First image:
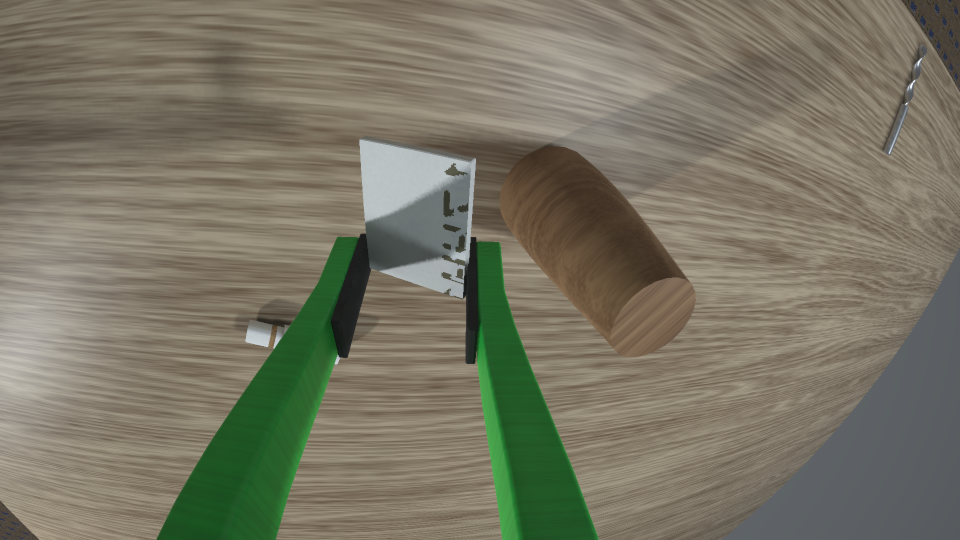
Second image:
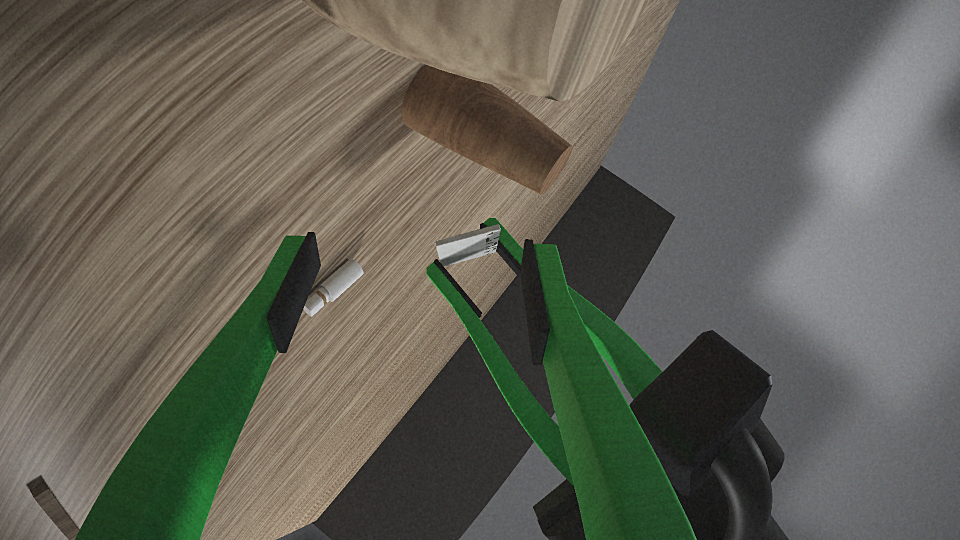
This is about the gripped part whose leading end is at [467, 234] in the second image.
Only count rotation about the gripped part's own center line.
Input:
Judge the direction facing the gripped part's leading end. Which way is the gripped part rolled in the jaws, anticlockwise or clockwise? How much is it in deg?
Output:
Clockwise, 24°

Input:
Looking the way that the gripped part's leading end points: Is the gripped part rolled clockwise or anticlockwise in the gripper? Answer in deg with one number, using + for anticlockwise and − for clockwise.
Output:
24

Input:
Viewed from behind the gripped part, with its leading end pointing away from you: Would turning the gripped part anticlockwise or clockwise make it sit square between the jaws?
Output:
Clockwise

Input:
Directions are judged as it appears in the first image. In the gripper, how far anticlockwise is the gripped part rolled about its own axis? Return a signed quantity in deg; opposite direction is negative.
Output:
-24
